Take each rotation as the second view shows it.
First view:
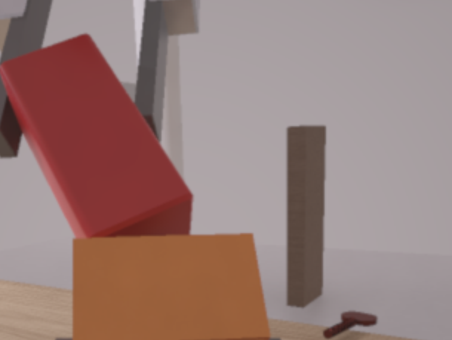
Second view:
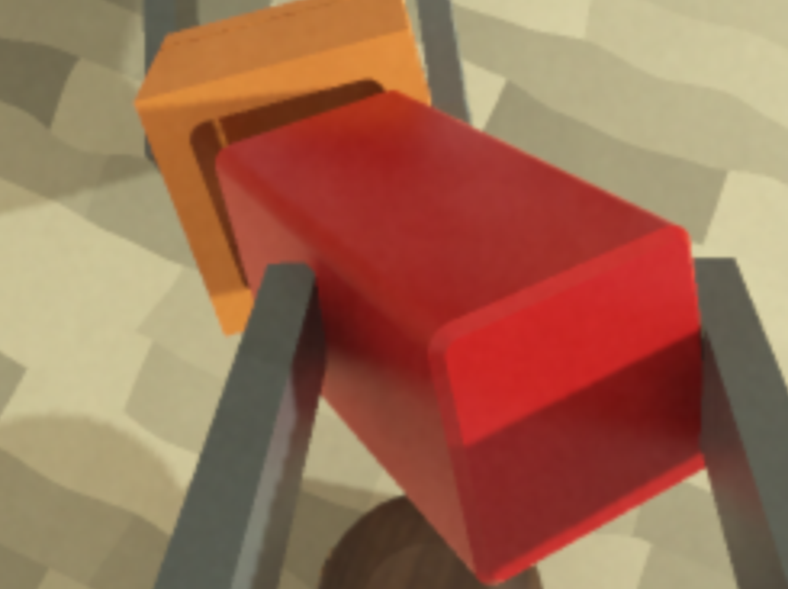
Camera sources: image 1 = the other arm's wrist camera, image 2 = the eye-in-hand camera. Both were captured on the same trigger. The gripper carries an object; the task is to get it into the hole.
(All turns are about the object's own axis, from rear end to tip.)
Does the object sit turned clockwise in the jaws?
No

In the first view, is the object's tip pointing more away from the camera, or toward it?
Toward

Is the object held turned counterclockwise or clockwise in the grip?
Counterclockwise
